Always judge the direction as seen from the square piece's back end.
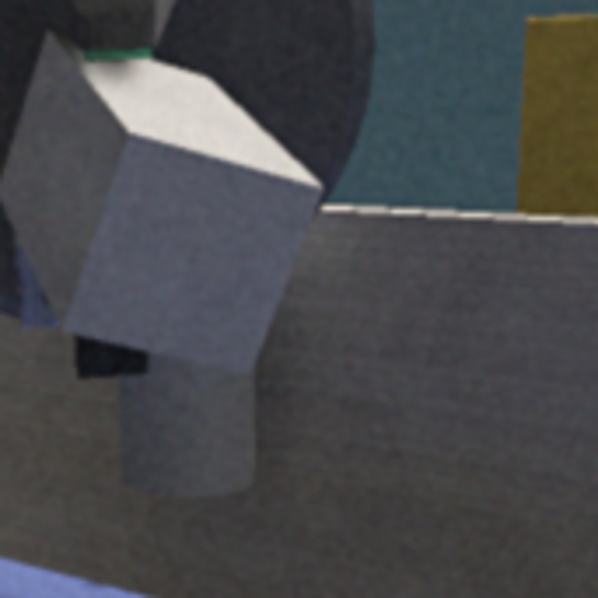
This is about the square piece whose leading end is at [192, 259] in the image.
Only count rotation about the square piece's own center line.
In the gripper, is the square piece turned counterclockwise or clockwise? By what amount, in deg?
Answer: Counterclockwise, 21 degrees
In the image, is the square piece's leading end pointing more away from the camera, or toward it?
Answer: Toward
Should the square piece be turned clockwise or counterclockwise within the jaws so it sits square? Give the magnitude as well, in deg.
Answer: Clockwise, 21 degrees
